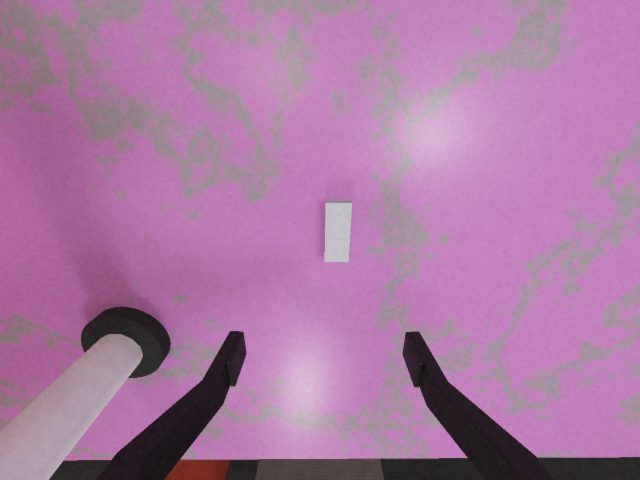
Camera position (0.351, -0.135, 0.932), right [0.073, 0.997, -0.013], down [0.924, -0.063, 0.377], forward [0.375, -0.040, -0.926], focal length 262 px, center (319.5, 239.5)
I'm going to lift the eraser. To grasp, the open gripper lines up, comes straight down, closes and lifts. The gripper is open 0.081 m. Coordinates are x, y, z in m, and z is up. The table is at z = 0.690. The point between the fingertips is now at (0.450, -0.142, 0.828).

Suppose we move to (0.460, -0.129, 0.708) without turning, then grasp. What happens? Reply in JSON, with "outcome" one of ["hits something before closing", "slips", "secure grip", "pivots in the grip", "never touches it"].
{"outcome": "never touches it"}
